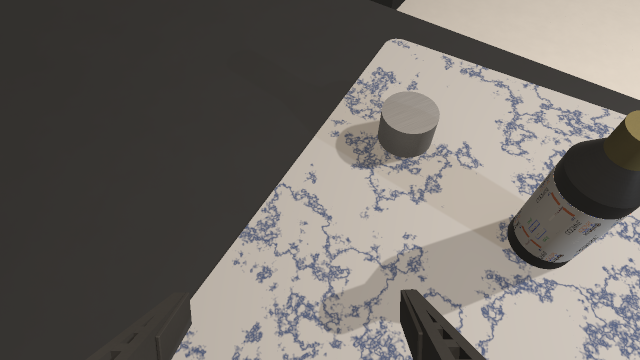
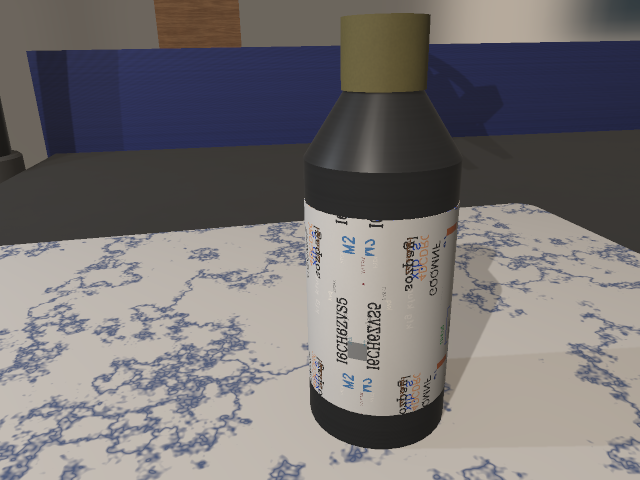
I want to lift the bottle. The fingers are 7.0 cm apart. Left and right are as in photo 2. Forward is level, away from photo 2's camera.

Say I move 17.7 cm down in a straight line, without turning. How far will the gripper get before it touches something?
All the way
